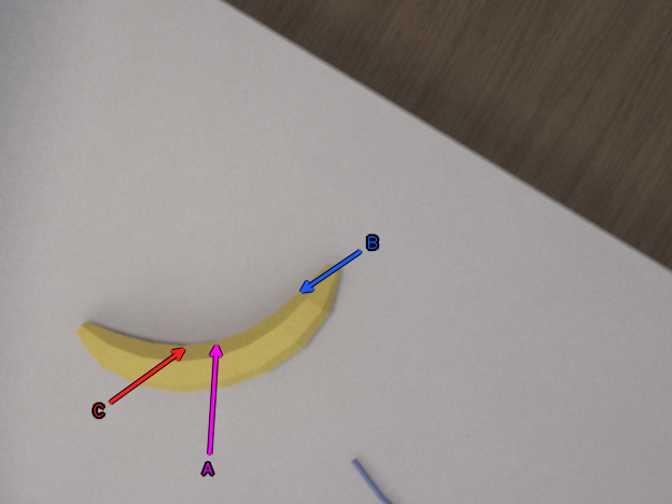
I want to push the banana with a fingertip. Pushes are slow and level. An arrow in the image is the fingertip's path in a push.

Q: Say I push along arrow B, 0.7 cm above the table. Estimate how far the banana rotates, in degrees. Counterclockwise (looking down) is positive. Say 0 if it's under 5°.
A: 0
